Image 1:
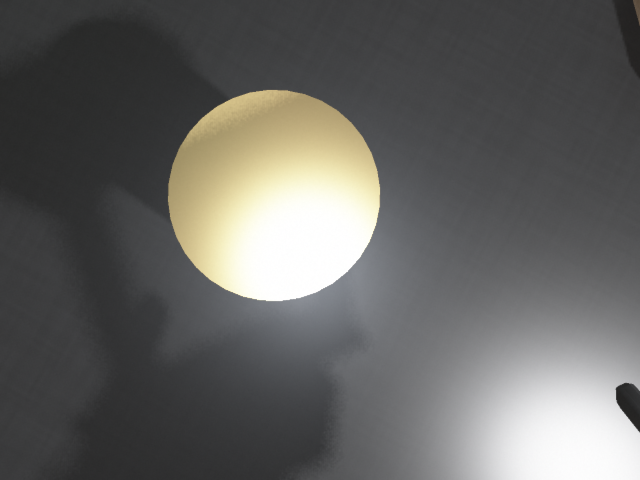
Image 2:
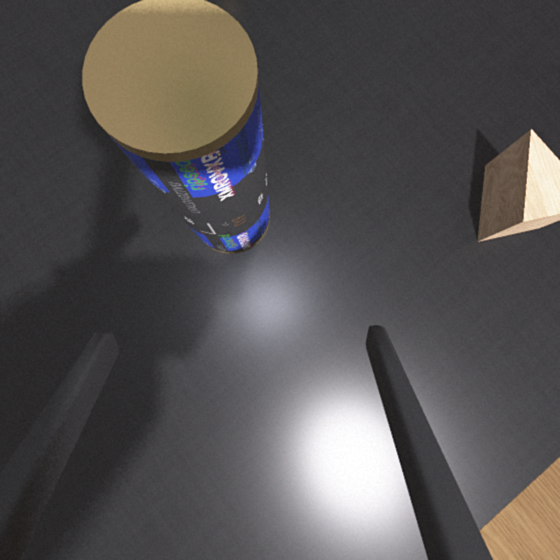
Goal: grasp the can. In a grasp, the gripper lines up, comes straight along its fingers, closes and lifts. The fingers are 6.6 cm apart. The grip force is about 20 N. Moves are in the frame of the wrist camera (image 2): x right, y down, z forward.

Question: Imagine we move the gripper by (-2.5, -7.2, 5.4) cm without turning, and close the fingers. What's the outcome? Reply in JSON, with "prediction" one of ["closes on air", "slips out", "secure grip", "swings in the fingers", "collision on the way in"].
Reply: {"prediction": "secure grip"}

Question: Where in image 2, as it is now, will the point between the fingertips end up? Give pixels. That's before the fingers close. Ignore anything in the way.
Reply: (197, 145)

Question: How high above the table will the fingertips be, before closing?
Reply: 9.3 cm

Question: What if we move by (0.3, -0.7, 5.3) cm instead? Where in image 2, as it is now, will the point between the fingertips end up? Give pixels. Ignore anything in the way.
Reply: (263, 300)

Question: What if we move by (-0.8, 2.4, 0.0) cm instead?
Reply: (209, 430)
